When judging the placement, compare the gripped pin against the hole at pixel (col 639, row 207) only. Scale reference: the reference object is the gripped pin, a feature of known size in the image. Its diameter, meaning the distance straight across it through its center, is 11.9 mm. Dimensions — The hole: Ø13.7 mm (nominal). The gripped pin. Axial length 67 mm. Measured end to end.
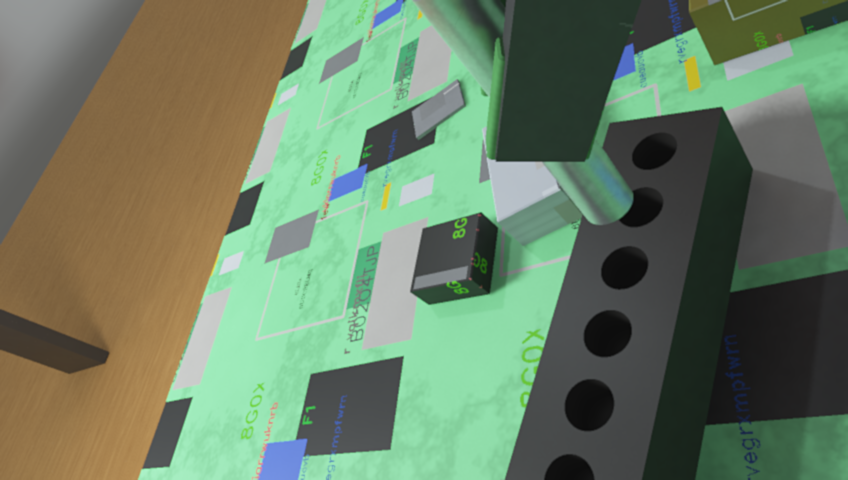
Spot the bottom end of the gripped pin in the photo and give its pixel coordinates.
[608, 203]

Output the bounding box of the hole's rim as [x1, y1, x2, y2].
[617, 187, 663, 227]

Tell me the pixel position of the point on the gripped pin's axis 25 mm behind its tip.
[557, 135]

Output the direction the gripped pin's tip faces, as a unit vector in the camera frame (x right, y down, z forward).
[0.61, 0.54, 0.58]

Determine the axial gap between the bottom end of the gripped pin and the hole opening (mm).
31.9

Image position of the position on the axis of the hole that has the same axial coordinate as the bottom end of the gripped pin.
[591, 142]

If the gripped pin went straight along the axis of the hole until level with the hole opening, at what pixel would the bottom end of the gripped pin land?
[658, 266]

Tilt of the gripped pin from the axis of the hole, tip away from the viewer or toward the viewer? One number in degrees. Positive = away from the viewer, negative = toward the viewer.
-4

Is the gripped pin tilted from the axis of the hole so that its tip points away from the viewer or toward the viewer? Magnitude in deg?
4° toward

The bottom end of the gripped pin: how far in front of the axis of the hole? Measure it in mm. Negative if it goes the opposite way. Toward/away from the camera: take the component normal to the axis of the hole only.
20.4

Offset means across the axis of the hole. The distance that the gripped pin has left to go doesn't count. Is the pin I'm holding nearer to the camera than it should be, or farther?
It's nearer than it should be.

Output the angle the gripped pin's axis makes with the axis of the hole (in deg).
4
